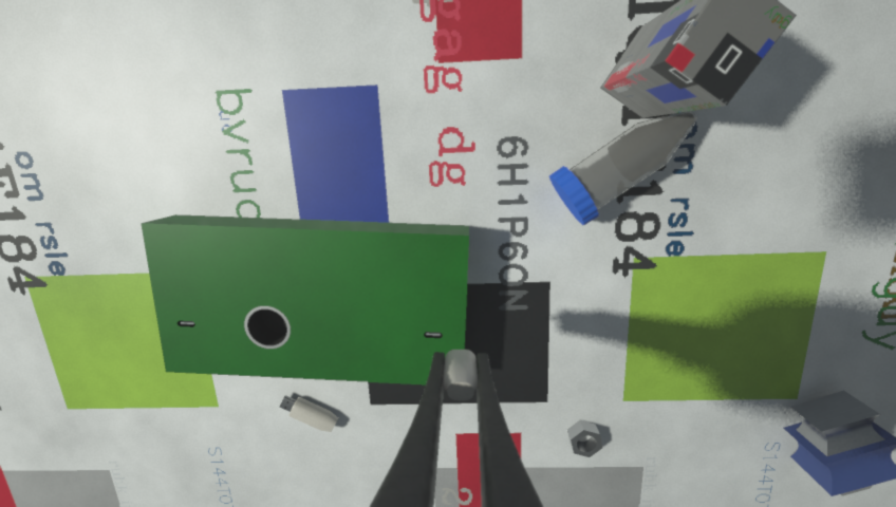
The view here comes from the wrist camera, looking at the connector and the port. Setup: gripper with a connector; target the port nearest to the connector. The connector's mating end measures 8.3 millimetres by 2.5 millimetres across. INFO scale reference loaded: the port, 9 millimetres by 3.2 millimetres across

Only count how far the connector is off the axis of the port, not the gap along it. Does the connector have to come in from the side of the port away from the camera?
No

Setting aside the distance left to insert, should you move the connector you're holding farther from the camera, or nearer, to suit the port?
Farther

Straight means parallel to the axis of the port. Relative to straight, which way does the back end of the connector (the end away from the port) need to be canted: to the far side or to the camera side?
Far side

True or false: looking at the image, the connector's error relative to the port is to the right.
True

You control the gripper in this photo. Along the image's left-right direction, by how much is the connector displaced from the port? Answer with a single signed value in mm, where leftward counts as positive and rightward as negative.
-12.5 mm
